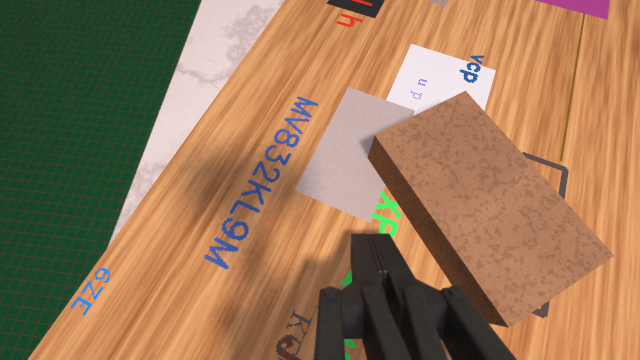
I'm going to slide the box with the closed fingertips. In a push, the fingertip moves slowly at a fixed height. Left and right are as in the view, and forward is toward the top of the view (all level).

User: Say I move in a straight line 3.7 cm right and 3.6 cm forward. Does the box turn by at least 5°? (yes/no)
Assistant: yes
